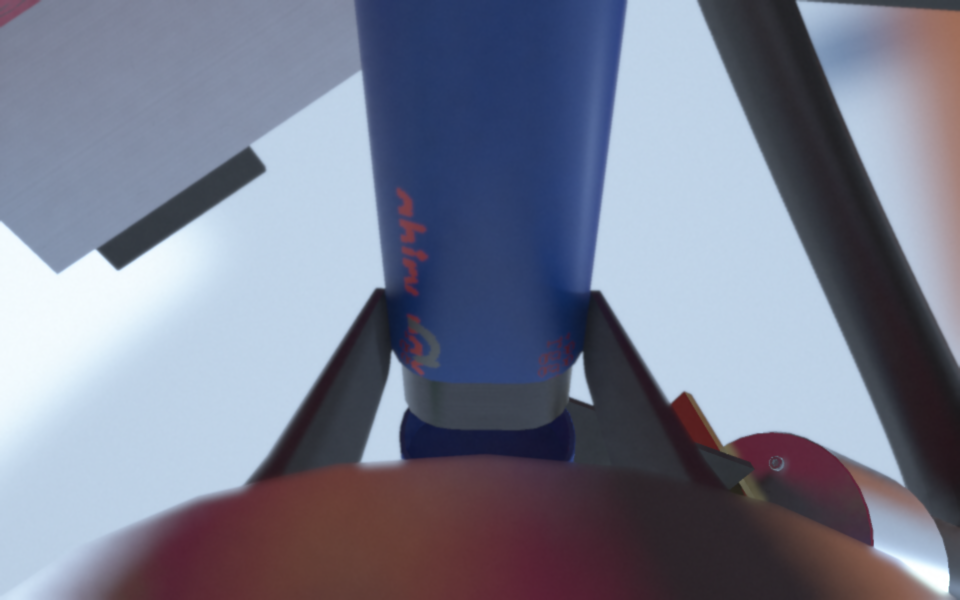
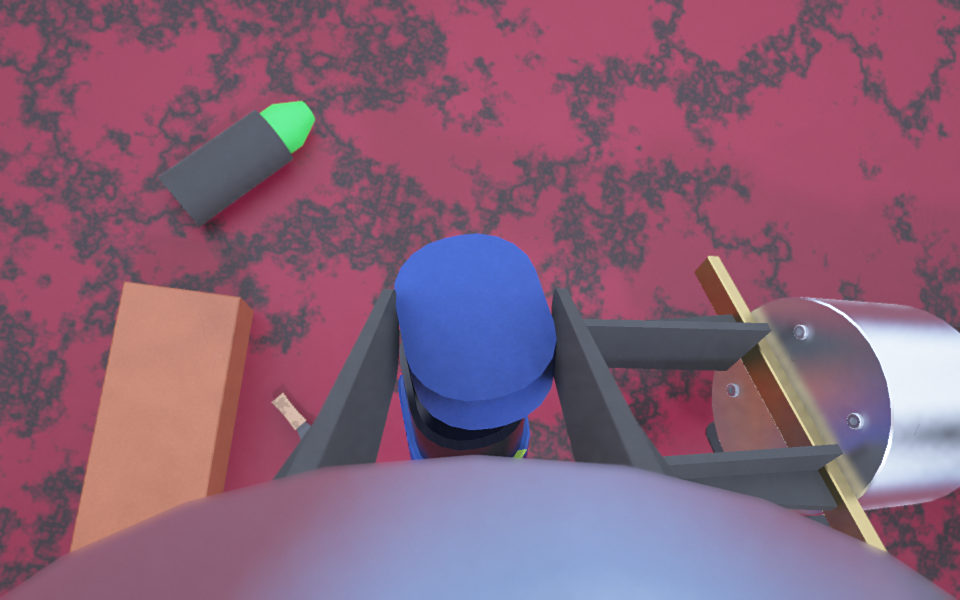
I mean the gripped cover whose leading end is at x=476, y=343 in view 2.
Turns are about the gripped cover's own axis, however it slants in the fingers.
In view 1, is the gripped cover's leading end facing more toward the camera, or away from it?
toward
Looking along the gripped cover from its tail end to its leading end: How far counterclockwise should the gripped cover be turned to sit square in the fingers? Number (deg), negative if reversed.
-12
